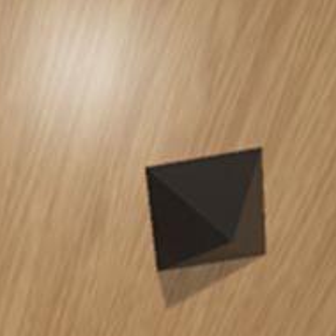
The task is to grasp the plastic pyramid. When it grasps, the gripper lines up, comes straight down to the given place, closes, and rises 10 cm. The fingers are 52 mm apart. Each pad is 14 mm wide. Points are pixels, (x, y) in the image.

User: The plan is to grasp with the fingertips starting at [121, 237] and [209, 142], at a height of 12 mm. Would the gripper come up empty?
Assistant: Yes
